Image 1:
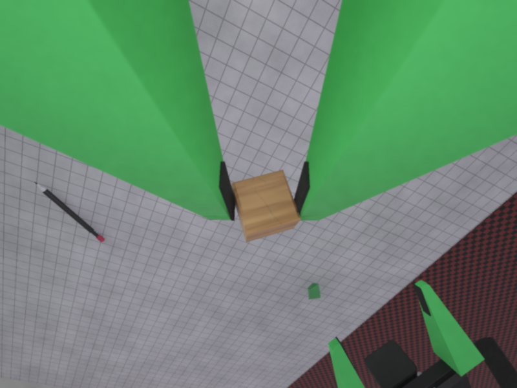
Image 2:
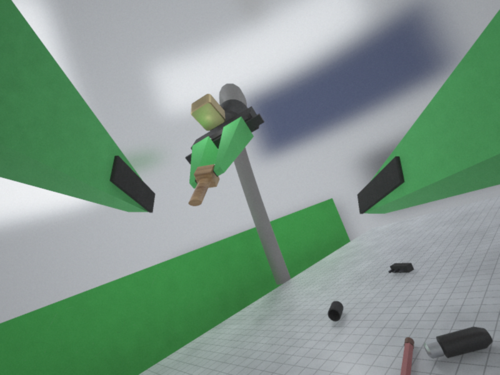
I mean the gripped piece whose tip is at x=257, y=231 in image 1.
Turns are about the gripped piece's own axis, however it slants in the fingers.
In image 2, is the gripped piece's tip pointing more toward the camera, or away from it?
toward
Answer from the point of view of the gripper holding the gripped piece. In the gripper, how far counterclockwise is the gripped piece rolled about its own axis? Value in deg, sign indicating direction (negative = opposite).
18
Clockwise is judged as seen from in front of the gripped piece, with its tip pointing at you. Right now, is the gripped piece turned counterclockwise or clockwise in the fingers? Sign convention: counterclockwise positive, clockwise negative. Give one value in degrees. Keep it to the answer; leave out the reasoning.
-18
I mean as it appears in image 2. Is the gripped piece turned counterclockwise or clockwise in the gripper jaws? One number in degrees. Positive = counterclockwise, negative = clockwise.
-18
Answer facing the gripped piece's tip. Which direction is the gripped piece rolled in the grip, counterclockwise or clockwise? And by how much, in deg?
clockwise, 18°
